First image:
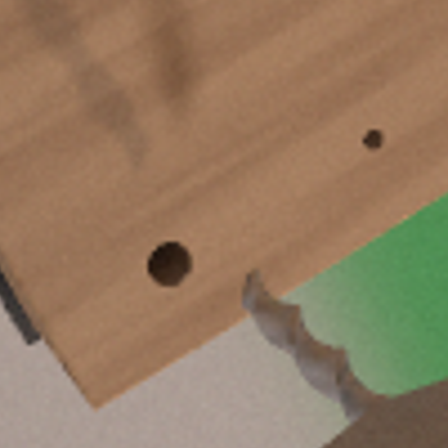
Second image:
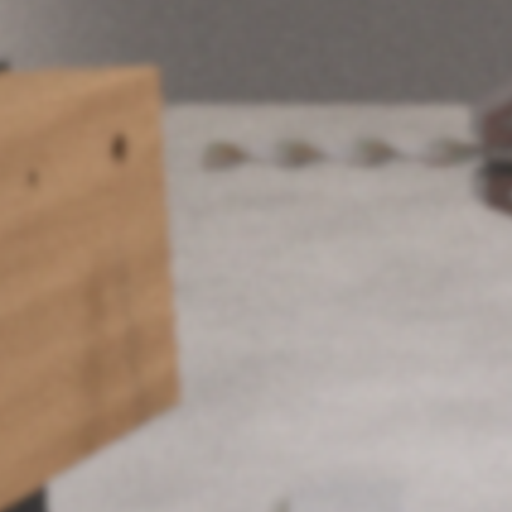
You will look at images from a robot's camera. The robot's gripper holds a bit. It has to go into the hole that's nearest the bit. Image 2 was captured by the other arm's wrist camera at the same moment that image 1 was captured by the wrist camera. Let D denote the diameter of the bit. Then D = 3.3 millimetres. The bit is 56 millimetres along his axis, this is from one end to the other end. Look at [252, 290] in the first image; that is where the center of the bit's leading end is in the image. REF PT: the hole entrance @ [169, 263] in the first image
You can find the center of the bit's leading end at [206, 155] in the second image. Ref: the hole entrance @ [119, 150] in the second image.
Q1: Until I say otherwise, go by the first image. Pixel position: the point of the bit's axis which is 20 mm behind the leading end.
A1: [359, 397]
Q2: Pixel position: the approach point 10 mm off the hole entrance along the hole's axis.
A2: [213, 304]
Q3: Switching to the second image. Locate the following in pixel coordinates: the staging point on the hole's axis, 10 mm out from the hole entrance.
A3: [203, 149]
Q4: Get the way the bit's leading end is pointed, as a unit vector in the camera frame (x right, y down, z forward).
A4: [-0.98, -0.05, 0.20]
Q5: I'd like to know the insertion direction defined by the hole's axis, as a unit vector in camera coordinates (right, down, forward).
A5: [-0.97, -0.07, 0.24]
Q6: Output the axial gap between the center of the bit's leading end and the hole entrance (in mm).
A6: 11.7 mm
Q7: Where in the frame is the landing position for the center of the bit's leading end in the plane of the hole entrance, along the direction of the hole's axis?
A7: [108, 156]
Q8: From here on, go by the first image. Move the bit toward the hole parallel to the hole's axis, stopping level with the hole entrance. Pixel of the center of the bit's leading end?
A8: [198, 244]
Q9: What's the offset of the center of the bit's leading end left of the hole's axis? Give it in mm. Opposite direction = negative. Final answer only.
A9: -2.4
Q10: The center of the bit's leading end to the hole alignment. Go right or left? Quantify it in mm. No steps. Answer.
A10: left, 2.4 mm
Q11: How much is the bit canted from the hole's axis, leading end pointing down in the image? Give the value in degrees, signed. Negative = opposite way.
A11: -1
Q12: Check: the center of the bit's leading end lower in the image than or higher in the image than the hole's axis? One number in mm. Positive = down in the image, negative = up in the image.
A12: -1.3
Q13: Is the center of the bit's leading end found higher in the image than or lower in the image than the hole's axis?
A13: higher
